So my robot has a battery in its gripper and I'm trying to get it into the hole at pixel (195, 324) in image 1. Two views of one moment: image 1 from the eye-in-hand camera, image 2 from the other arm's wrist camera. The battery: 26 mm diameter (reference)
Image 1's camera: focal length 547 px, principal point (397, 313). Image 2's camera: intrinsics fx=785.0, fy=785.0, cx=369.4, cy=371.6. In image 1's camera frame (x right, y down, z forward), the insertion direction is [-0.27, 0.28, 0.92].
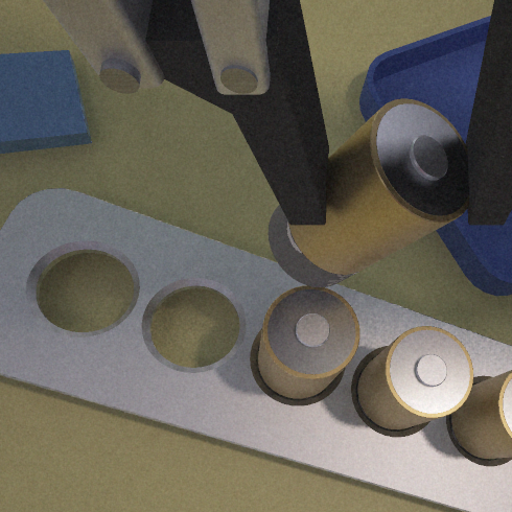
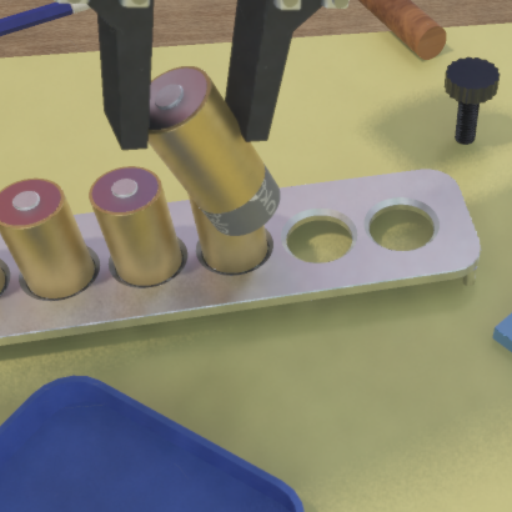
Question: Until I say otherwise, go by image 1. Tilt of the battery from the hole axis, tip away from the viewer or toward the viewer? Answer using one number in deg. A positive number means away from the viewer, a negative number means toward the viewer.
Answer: 2
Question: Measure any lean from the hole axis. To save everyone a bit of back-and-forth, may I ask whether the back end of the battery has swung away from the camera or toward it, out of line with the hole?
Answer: Toward
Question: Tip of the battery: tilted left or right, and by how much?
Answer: Left by 19°
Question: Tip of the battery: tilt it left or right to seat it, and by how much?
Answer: Right by 19°
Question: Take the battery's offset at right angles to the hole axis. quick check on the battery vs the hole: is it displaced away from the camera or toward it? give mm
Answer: away from the camera, 13 mm
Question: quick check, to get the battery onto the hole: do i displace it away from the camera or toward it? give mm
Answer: toward the camera, 13 mm
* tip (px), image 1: (313, 241)
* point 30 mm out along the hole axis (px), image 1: (186, 294)
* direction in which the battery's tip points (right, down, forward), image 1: [-0.57, 0.22, 0.79]
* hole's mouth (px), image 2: (319, 235)
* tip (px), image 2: (246, 205)
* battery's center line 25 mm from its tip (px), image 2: (211, 156)
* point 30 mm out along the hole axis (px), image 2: (314, 177)
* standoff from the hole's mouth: 41 mm
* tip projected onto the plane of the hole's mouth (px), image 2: (259, 285)
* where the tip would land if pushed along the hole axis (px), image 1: (298, 290)
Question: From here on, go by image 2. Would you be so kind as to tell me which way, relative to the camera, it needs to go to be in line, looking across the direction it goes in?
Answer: Away from the camera
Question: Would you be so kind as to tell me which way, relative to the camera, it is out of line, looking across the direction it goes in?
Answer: Toward the camera
